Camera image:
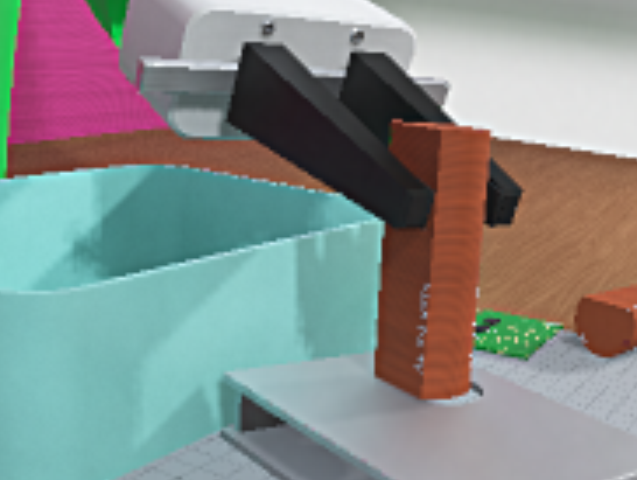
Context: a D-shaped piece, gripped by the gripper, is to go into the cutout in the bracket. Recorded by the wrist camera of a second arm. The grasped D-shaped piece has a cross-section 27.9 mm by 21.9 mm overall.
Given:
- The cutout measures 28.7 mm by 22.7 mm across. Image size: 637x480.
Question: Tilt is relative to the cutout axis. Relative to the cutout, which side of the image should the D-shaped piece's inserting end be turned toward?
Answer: Left
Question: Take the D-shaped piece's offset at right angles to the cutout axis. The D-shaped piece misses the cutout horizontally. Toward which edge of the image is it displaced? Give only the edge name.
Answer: left
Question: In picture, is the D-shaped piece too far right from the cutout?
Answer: No
